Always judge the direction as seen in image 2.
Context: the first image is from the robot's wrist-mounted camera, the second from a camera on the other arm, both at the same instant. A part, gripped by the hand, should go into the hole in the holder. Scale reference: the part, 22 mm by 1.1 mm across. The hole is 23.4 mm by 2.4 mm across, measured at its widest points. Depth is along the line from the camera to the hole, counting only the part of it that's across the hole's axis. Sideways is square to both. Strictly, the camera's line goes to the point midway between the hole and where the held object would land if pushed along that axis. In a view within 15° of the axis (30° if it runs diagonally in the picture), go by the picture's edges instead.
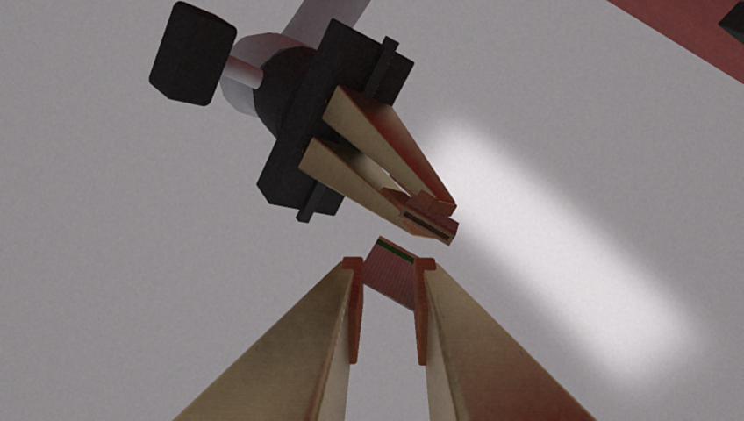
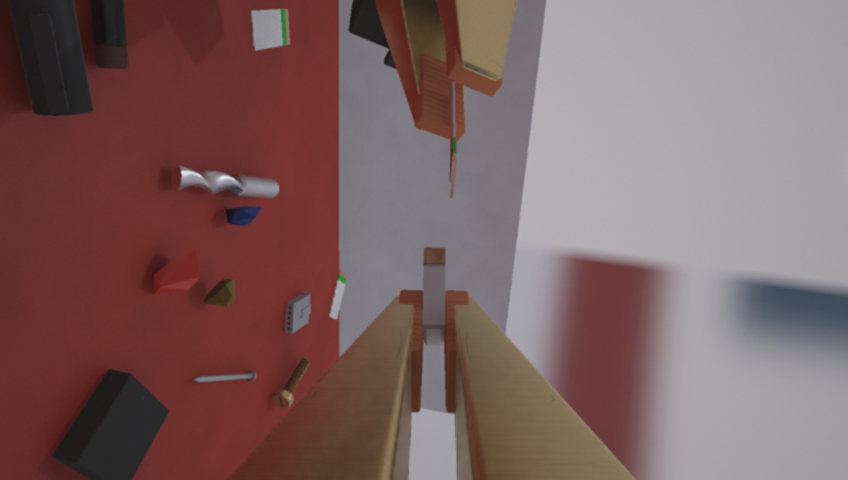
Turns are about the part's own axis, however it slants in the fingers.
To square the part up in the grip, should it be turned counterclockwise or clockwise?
clockwise
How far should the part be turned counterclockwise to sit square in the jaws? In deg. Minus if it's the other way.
-27
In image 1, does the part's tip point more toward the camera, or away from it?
away
